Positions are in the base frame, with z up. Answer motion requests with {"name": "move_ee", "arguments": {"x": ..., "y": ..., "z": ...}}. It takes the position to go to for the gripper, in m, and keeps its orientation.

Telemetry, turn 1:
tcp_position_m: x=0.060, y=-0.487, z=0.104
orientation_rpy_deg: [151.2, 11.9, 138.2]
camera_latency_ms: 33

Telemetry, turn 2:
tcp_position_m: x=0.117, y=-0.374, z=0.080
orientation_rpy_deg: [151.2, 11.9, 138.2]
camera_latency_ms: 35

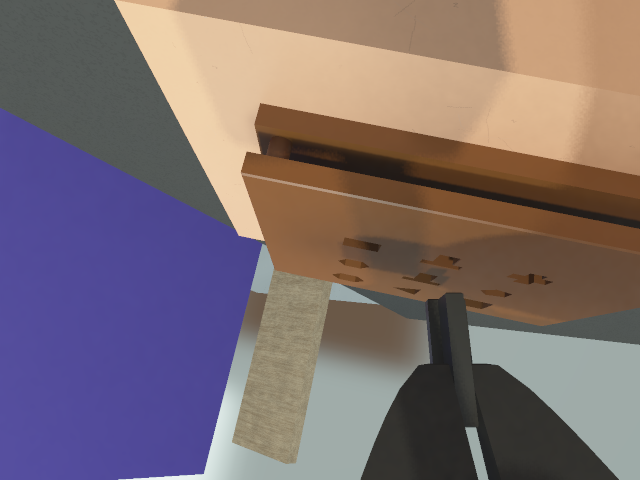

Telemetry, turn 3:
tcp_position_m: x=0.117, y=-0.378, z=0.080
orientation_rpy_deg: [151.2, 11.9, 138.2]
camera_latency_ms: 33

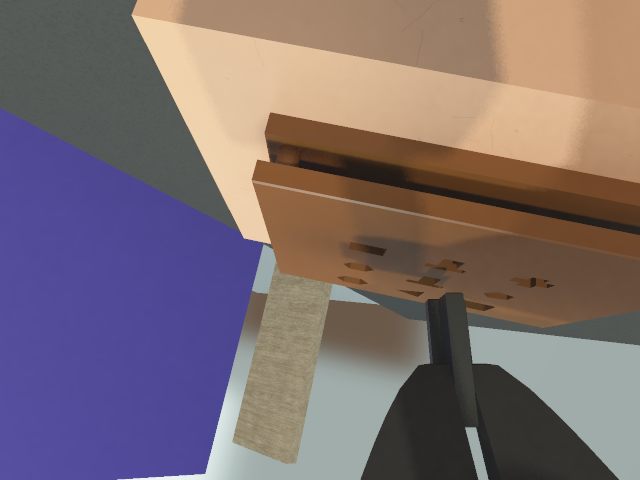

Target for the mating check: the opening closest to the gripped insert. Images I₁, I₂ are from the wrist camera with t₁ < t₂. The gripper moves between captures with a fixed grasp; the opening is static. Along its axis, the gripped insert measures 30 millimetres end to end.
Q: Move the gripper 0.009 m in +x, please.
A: {"name": "move_ee", "arguments": {"x": 0.126, "y": -0.378, "z": 0.080}}

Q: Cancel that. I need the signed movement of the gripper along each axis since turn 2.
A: x=0.000, y=-0.004, z=0.000

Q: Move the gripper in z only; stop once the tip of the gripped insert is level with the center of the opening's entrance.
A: {"name": "move_ee", "arguments": {"x": 0.117, "y": -0.378, "z": 0.071}}

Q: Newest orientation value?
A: [151.2, 11.9, 138.2]
